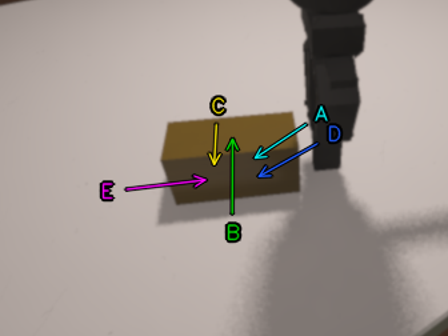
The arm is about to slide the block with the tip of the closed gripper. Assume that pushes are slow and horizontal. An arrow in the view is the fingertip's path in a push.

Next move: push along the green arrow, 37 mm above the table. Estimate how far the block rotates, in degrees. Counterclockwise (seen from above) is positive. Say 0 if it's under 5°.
0
